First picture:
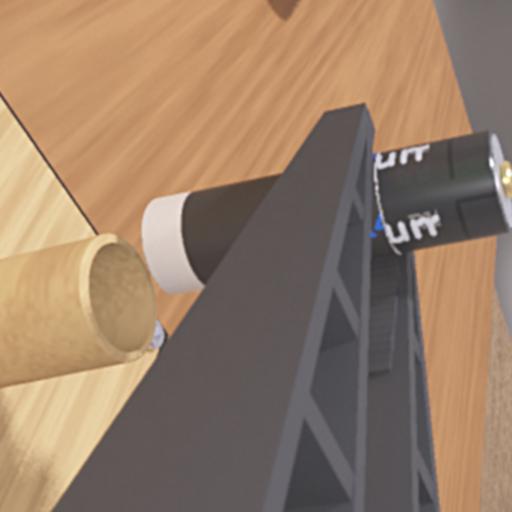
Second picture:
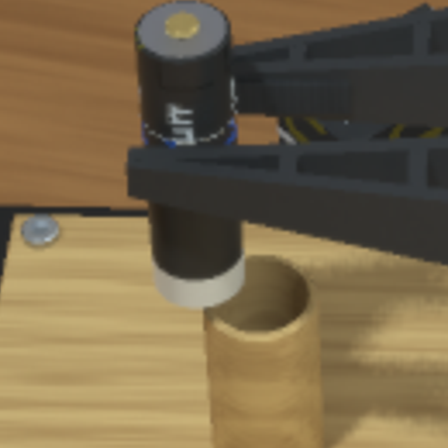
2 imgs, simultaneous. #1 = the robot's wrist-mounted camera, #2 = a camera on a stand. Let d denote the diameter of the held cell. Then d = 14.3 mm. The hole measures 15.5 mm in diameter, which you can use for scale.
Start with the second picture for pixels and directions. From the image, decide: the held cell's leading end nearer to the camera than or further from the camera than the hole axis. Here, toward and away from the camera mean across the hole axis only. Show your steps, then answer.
The second picture: tip at (199, 276), hole at (259, 295)
The first picture: tip at (165, 246), hole at (122, 297)
Let g be the gap along the axis, d the offset away from the second picture's camera, and s the offset to the right in the second picture
s ≈ -9.2 mm
In the second picture it looks 3.4 mm out along the axis: 0.68 g + 0.73 d + 0.01 s = 3.4
In the first picture it looks -5.8 mm across the axis (down is positive): 0.71 d + 0.71 s = -5.8
Solving: g = 4.0 mm, d = 1.0 mm
Final answer: Further

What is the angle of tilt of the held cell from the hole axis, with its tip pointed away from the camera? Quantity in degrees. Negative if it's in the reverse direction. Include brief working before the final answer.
Tip at (199, 276)
50 mm back along its center line: (182, 29)
If it were straight, that would be at (181, 37)
The difference has a component of 8.9 px further from the camera
At about 4.6 px/mm, that's 8.9 / 4.6 = 1.9 mm
Its tail end leans asin(1.9 / 50) = 2° that way, so its tip points nearer to the camera
Final answer: -2
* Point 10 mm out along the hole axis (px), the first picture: (187, 282)
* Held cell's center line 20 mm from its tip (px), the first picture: (294, 221)
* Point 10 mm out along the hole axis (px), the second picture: (257, 250)
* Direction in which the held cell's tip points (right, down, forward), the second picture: [0.02, 0.83, 0.56]
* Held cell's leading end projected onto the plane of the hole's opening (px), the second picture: (200, 295)
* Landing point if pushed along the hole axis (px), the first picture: (140, 252)

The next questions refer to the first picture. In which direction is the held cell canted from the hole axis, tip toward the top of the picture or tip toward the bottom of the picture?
Up

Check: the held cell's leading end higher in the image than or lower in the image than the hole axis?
Higher

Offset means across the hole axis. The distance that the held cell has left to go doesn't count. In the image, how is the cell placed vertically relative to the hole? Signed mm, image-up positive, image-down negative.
+5.6 mm
